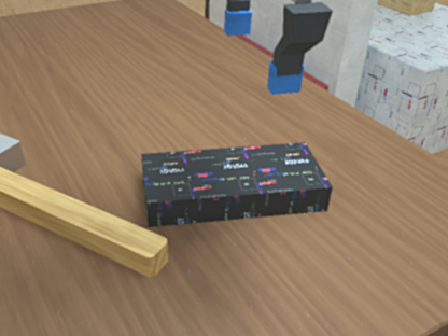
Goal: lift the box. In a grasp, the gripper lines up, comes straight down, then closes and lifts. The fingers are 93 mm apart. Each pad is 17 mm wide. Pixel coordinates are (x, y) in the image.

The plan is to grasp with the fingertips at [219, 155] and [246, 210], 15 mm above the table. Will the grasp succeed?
Yes
